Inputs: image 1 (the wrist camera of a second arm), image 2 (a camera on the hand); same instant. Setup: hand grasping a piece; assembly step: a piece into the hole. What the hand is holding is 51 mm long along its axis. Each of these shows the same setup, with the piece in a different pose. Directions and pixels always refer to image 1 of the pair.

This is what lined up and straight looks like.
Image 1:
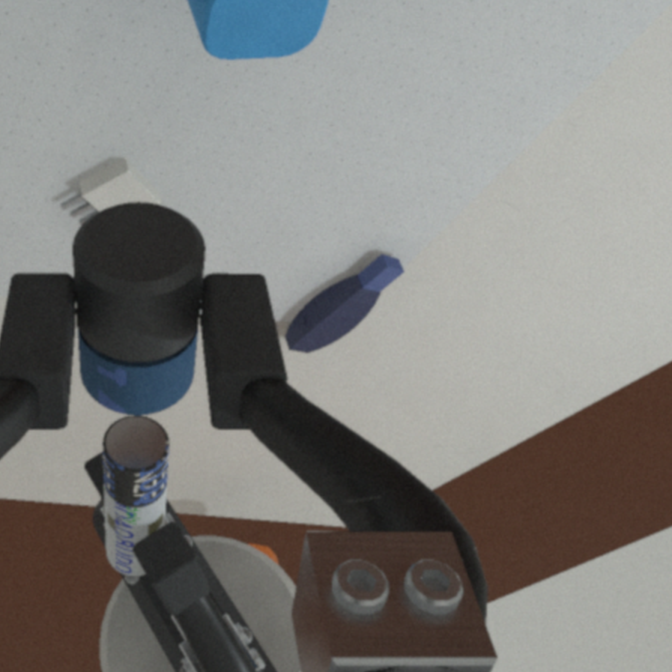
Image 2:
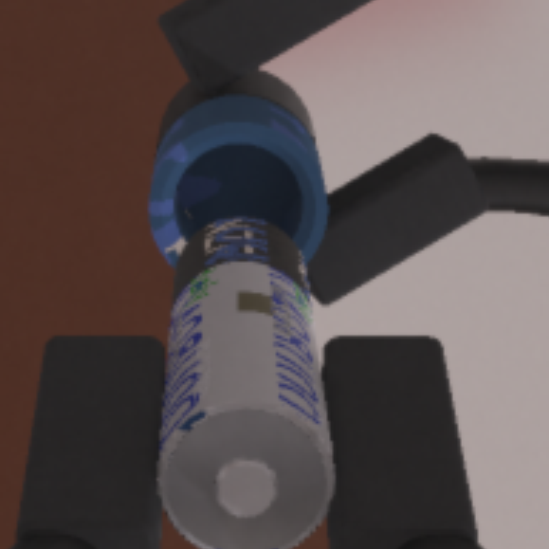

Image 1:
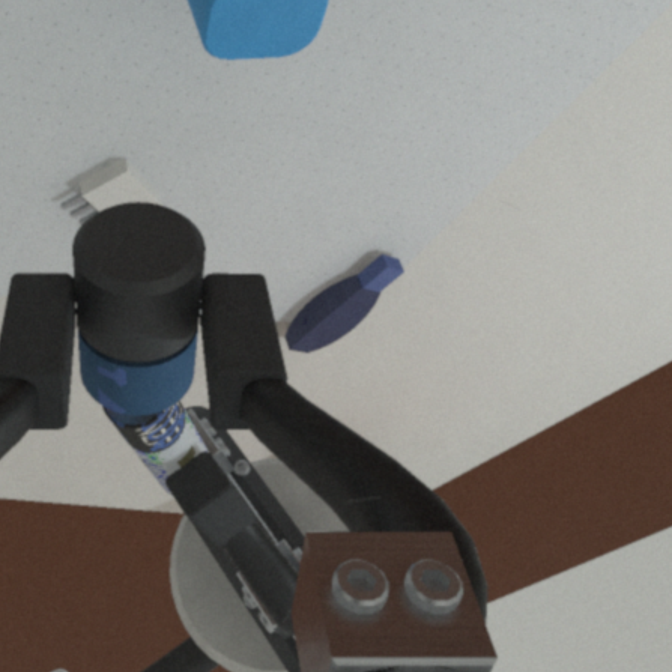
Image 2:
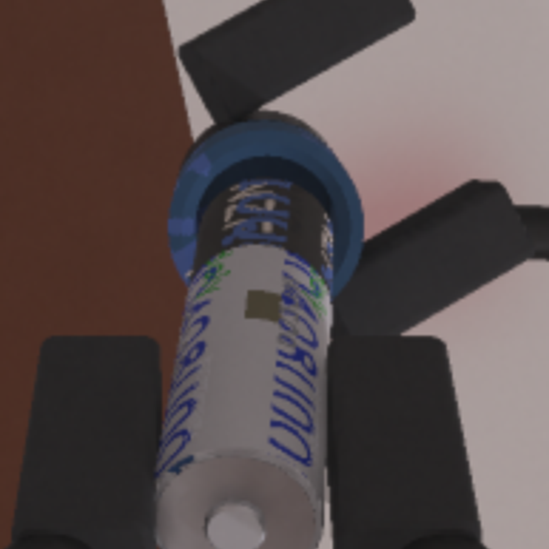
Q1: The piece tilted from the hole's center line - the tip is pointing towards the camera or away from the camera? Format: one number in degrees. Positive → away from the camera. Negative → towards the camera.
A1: -13
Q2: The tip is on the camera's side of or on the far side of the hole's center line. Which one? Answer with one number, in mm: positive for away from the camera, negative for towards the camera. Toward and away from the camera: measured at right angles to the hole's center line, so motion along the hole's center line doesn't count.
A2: 0.1
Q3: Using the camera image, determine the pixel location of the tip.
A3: [135, 393]
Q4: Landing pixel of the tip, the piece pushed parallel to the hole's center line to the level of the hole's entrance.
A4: [135, 367]
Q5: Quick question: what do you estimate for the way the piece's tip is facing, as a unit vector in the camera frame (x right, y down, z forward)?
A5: [-0.25, -0.48, -0.84]

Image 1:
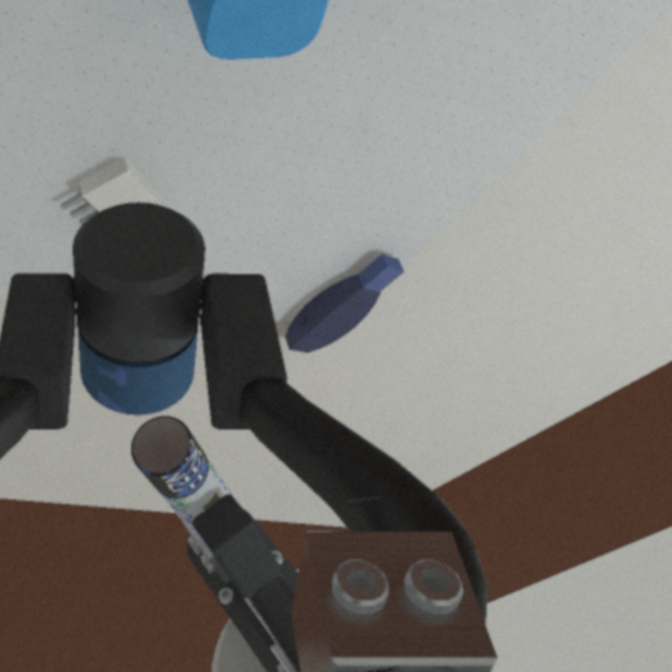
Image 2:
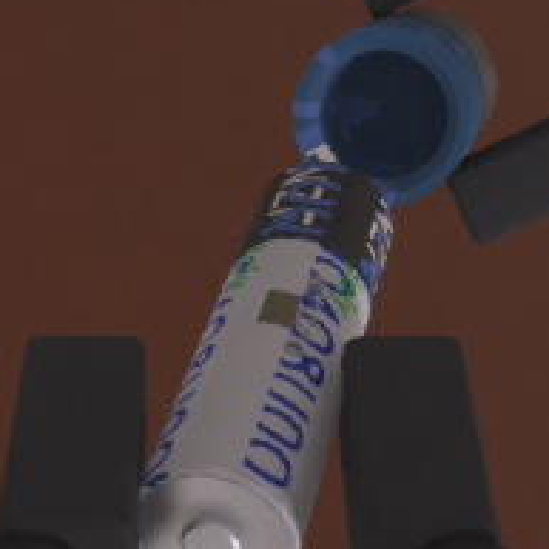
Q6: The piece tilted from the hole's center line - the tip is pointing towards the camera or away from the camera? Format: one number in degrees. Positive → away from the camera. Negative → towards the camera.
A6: -10
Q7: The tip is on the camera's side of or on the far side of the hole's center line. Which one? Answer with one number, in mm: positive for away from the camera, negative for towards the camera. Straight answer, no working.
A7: 3.6
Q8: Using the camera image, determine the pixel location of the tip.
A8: [160, 444]
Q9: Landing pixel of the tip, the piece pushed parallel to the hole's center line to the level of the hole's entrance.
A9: [165, 353]
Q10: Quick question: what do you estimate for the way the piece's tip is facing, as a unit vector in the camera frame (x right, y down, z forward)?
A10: [-0.30, -0.52, -0.80]
